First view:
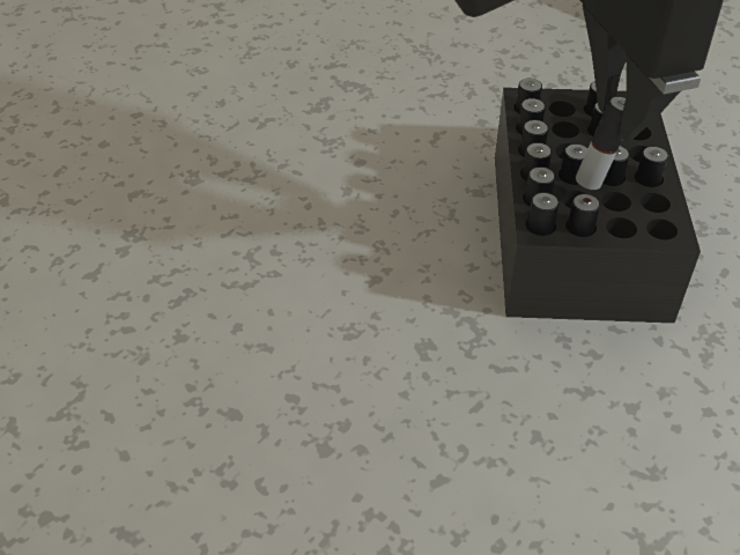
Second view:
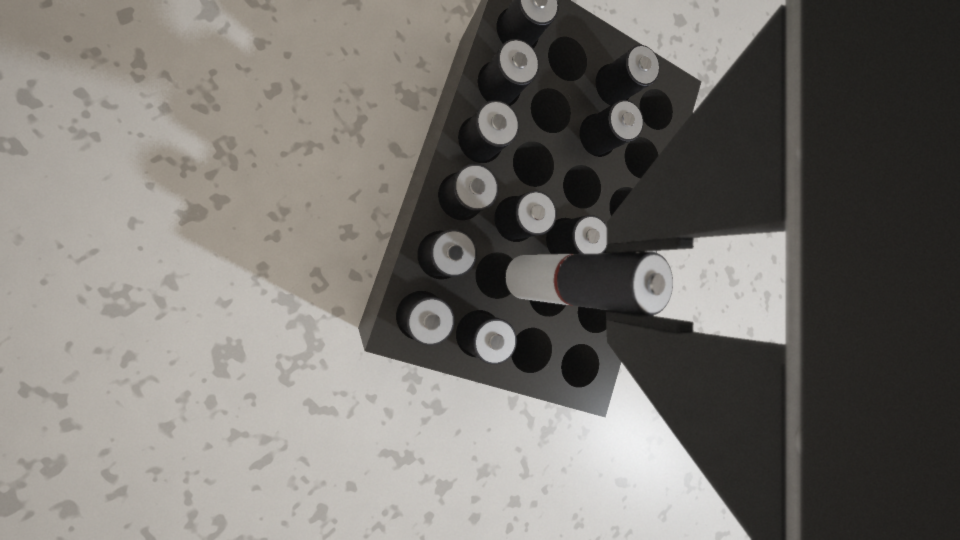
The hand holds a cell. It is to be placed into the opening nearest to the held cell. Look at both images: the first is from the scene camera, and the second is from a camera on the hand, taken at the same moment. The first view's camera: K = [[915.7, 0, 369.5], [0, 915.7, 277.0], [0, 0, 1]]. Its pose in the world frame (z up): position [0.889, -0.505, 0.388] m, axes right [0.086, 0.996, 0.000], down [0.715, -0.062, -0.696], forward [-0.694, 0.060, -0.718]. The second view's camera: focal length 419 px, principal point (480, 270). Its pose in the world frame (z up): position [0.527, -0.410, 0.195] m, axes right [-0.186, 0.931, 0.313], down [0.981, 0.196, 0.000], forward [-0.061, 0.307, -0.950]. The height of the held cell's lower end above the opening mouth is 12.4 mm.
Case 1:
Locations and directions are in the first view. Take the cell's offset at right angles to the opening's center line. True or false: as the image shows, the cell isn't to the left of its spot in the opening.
True
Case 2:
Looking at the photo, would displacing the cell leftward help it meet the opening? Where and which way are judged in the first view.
Yes
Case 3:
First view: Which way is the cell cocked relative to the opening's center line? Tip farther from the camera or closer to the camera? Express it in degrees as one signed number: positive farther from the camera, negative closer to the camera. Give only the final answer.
-5
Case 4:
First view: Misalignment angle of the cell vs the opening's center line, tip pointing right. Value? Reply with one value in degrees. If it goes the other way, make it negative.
-10
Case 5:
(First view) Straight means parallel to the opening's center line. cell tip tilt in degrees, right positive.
-10
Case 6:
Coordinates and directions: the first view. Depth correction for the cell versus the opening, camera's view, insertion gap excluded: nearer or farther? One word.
nearer
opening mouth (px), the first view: (576, 200)
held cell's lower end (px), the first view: (588, 181)
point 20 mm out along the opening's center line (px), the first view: (582, 171)
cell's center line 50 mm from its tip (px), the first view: (623, 104)
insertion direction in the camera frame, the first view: [0.00, 0.70, 0.72]
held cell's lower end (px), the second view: (523, 276)
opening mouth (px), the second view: (497, 275)
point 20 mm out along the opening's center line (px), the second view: (520, 276)
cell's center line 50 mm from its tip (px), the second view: (653, 283)
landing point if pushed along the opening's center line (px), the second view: (509, 276)
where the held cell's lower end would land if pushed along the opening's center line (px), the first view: (584, 199)
